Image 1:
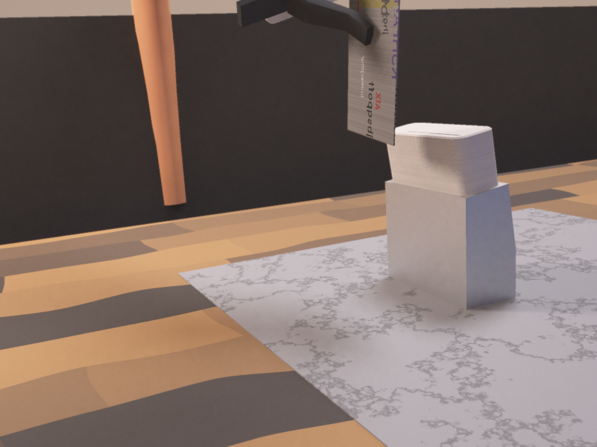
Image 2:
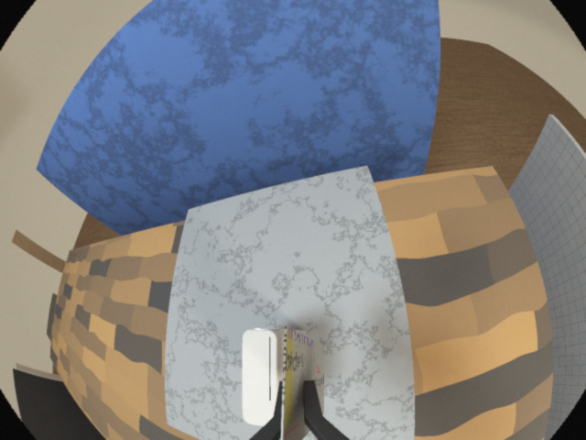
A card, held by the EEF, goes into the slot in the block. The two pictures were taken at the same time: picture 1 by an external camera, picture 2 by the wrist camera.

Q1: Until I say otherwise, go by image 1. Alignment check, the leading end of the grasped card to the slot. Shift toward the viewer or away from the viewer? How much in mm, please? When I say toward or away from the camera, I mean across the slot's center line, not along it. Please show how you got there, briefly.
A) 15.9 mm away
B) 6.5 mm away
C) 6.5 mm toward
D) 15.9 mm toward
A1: Image 1: leading end at [369, 137], slot at [432, 133]
Image 2: leading end at [323, 380], slot at [269, 369]
Let g be the gap along the axis, d the offset away from image 1's camera, and s the offset to the right in image 1
s ≈ -38.3 mm
In image 1 it looks 3.8 mm out along the axis: 0.98 g + 0.18 d + 0.01 s = 3.8
In image 2 it looks -27.7 mm out along the axis: 0.29 g + 0.86 d + 0.42 s = -27.7
Solving: g = 7.2 mm, d = -15.9 mm
=> A

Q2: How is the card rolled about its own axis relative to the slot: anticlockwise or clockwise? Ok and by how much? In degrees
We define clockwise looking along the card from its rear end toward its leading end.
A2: 0°

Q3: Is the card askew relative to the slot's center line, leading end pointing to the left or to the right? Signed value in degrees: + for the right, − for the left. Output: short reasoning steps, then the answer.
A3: Leading end at [369, 137]
50 mm back along its center line: [371, 53]
If it were straight, that would be at [355, 55]
The difference has a component of 16.3 px to the right
At about 1.71 px/mm, that's 16.3 / 1.71 = 9.5 mm
Its rear end leans asin(9.5 / 50) = 11° that way, so its leading end points to the left
=> -11

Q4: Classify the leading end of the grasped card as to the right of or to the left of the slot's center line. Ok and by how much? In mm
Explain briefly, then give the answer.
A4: Leading end at [369, 137], slot at [432, 133]
Gap along the axis ≈ 7.0 mm
Pushed straight in, it lands at [371, 148]
Its miss has a component of 62.3 px to the left
Scale that way ≈ 1.63 px/mm
Offset = 62.3 / 1.63 = 38.2 mm
=> Left, 38.2 mm

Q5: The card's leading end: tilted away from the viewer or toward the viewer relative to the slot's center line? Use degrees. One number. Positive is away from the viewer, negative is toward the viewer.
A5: 2

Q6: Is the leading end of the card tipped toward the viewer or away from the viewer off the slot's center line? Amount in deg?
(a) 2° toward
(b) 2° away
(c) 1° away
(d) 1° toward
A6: b

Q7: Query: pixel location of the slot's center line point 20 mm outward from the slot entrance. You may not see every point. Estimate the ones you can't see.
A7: [427, 101]

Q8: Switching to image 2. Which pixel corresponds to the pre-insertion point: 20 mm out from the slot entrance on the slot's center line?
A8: [262, 373]

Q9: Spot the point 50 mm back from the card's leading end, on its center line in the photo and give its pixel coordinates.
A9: [307, 387]

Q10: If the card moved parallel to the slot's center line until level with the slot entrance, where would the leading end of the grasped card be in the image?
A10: [323, 378]

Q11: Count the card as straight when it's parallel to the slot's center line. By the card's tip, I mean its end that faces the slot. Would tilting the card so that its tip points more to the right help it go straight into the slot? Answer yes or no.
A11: no

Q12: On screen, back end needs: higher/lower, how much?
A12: Lower, 8°

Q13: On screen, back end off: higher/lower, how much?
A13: Higher, 8°
